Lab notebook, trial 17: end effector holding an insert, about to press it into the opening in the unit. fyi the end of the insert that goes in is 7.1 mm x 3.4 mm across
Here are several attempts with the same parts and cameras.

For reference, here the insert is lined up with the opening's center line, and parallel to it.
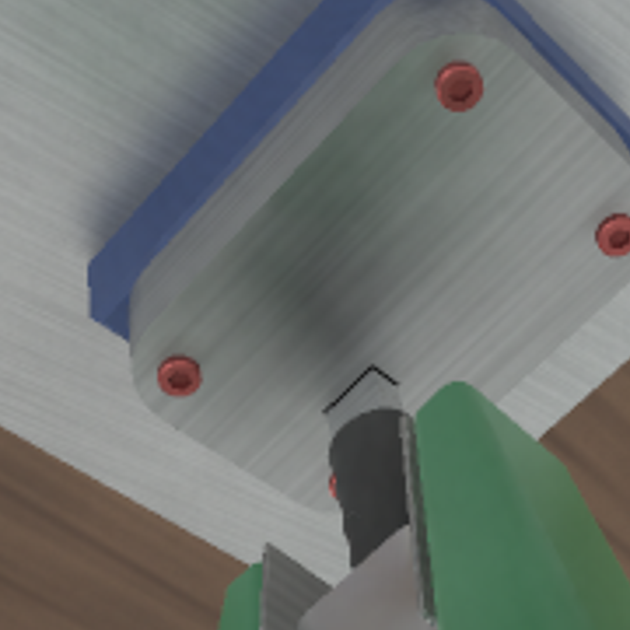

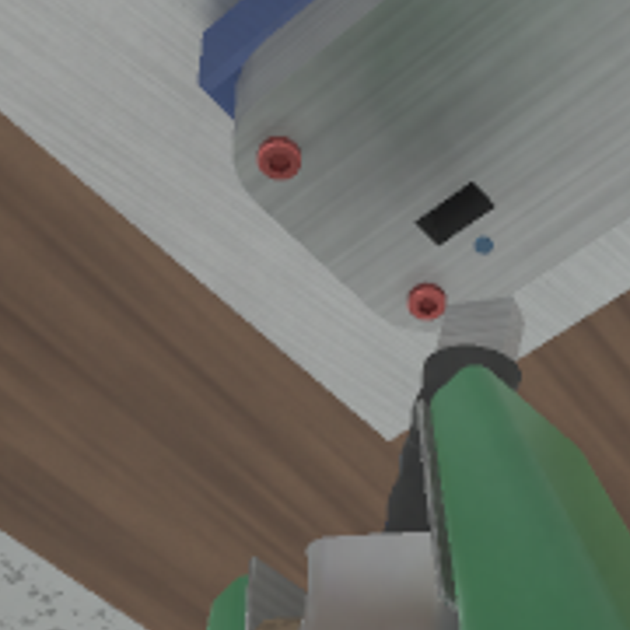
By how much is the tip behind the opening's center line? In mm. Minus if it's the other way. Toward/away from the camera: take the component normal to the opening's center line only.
+3.2
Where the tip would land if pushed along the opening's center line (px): (478, 238)
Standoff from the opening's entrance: 12.0 mm
